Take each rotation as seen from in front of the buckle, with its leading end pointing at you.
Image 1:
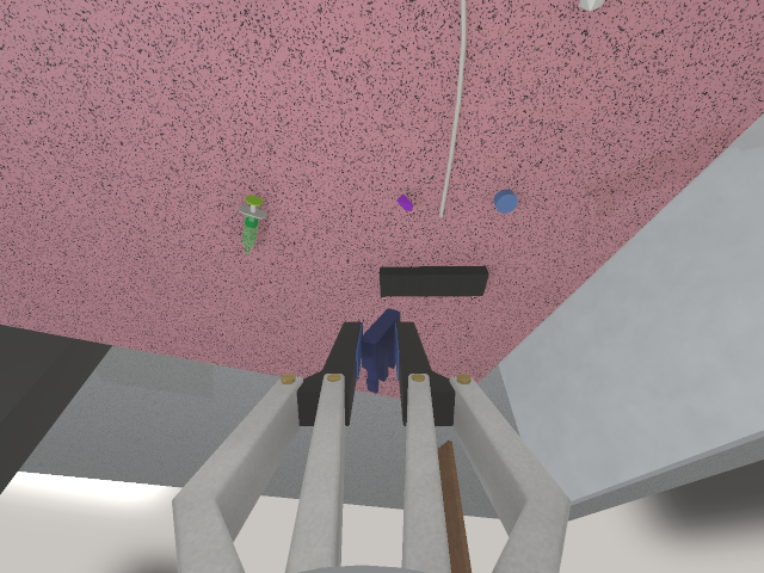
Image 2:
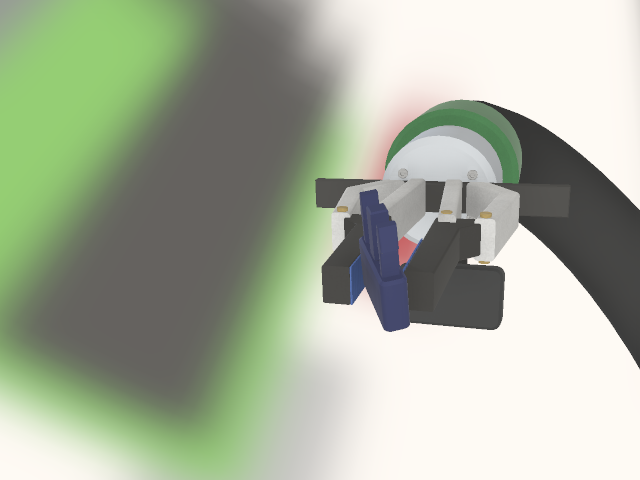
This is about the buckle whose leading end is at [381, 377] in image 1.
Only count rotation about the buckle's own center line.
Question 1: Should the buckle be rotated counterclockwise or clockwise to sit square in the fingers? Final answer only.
Clockwise
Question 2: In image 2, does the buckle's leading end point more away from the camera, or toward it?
Toward
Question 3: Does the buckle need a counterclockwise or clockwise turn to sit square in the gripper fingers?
Clockwise
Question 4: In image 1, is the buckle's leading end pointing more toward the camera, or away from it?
Away
